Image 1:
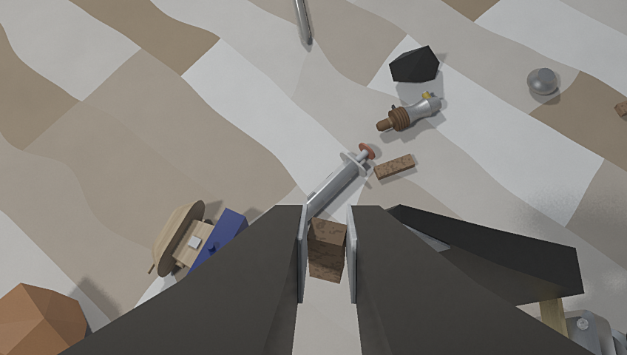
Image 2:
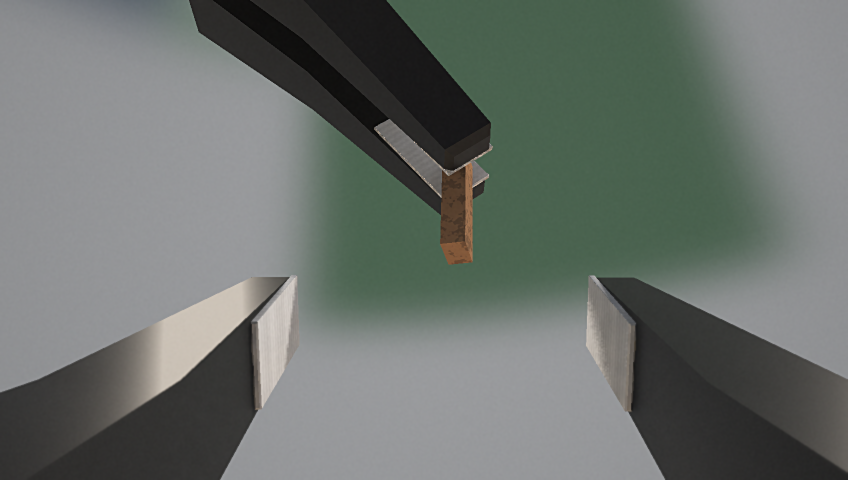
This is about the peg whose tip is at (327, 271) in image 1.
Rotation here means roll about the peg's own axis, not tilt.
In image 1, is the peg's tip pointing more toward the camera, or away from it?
away

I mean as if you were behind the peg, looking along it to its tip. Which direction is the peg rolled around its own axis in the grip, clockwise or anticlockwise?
clockwise

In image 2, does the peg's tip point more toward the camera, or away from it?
toward

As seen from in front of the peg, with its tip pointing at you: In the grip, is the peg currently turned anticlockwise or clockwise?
anticlockwise
